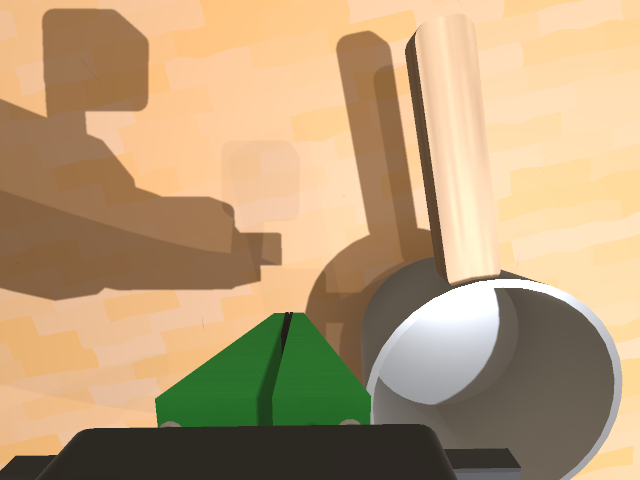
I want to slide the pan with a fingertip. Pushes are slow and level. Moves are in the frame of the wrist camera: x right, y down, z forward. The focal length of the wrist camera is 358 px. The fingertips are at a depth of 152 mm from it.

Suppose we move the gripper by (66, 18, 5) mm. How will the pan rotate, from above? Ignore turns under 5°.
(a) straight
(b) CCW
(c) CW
a

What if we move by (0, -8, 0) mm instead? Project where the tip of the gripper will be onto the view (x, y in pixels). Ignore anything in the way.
(289, 307)
